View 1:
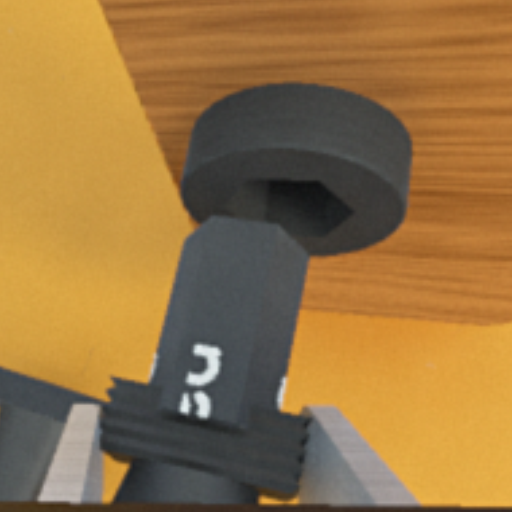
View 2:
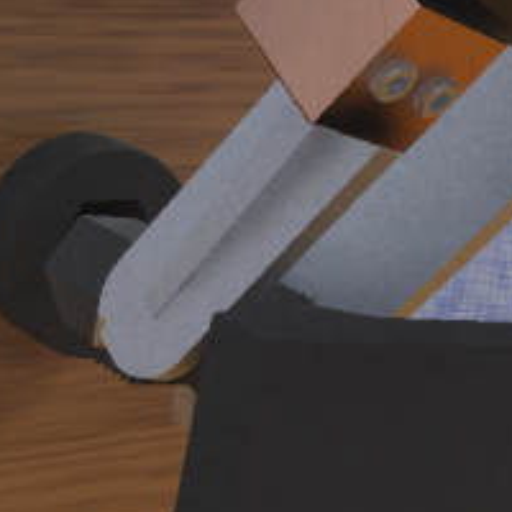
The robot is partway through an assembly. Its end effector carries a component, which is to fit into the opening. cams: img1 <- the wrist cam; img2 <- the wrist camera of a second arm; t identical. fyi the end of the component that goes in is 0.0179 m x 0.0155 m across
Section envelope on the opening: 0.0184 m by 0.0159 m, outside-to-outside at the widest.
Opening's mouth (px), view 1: (287, 209)
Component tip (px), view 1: (246, 244)
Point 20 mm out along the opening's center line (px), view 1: (267, 342)
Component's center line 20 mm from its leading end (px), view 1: (216, 377)
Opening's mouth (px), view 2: (106, 255)
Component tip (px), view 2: (97, 269)
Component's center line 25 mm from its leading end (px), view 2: (192, 322)
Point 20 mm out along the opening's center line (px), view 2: (185, 293)
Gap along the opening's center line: 5.6 mm
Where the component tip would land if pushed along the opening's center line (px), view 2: (76, 259)
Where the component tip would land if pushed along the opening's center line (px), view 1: (252, 209)
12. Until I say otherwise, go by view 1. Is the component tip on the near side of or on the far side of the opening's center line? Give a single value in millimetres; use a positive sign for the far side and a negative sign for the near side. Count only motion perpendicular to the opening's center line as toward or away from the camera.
1.1
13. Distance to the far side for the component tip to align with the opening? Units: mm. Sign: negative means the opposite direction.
-1.1
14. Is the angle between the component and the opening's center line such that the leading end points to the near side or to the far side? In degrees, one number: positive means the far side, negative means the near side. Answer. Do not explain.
-1
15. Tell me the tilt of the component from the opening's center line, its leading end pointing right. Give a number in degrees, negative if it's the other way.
3
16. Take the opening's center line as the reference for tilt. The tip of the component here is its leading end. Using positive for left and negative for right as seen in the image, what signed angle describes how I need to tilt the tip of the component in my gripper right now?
3°
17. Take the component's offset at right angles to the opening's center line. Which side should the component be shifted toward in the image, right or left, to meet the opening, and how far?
Right, 4.9 mm
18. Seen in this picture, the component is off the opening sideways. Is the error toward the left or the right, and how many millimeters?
Toward the left, 4.9 mm
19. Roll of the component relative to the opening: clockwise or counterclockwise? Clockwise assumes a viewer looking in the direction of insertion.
Clockwise
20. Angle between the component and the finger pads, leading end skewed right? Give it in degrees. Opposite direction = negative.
14
